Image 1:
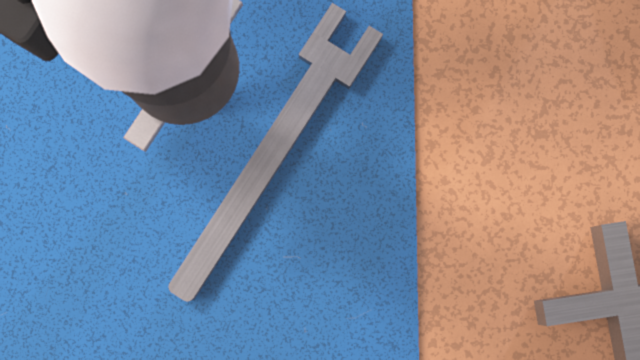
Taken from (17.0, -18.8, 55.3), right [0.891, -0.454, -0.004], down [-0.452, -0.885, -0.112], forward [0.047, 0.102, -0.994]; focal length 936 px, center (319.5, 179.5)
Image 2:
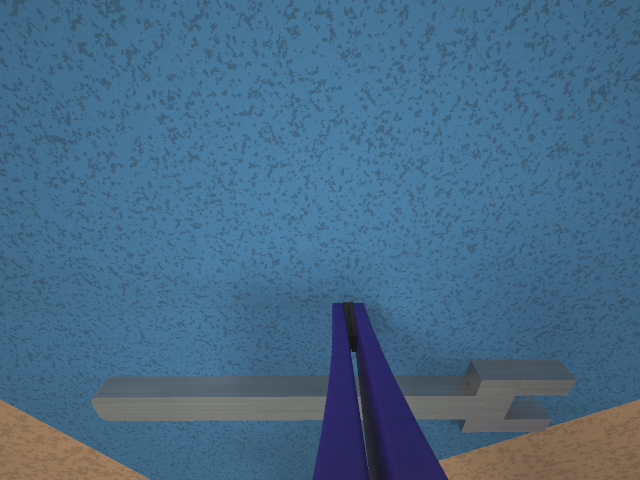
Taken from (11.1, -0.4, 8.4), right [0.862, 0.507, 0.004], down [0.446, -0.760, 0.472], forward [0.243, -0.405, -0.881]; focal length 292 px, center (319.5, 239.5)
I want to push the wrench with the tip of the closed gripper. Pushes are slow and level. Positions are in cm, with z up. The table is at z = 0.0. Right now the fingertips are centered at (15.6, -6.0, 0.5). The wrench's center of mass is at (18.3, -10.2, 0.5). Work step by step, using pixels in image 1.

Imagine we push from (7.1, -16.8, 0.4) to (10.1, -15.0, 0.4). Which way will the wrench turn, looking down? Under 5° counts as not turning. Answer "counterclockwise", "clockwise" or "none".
Center of mass: (277, 143)
Path: (155, 331) to (189, 279)
The line of the push goes through the center of mass.
That leaves almost no lever to turn it.
Answer: none
